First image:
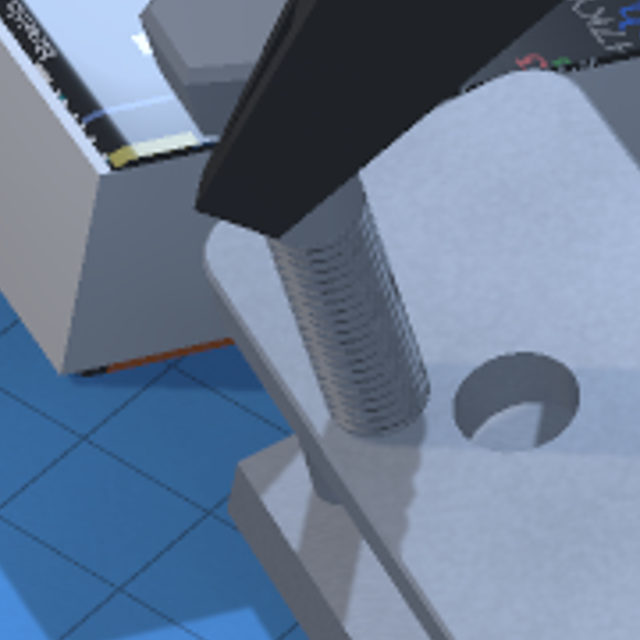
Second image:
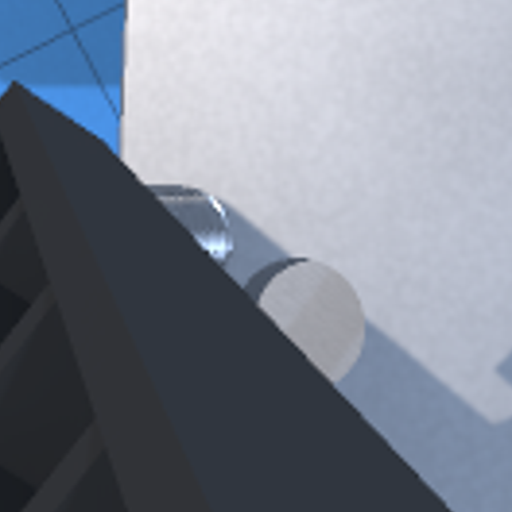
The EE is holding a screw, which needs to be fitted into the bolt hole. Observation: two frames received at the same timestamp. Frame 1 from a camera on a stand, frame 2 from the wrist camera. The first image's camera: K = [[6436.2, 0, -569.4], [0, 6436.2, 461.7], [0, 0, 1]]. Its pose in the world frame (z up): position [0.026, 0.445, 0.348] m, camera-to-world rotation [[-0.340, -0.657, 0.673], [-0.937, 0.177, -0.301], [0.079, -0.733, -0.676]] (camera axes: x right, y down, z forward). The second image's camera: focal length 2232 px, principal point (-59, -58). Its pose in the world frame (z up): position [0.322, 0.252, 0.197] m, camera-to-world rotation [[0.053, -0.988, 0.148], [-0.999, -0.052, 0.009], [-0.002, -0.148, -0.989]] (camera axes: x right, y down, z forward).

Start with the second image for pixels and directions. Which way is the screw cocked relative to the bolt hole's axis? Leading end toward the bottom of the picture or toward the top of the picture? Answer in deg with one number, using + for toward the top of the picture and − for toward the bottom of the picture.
4

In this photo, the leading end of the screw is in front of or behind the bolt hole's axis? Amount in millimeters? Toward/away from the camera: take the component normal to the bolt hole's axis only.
Behind, 8.5 mm

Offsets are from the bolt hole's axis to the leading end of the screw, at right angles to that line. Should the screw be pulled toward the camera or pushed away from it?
pulled

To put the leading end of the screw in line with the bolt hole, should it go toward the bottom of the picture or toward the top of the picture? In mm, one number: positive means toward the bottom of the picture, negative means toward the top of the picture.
5.5

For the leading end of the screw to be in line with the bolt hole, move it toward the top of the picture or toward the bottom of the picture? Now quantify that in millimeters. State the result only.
Down, 5.5 mm

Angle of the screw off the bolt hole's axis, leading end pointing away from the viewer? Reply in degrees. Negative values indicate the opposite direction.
-3
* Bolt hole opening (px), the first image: (516, 402)
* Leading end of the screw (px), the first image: (378, 396)
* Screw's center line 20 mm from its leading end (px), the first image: (324, 241)
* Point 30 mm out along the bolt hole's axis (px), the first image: (447, 138)
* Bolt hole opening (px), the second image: (298, 324)
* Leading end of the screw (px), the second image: (182, 239)
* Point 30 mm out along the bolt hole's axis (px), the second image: (174, 324)
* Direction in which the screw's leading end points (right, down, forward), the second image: [0.43, 0.09, 0.90]
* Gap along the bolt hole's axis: 0.9 mm
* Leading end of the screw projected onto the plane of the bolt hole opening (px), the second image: (185, 239)
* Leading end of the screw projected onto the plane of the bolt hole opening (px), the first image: (381, 403)
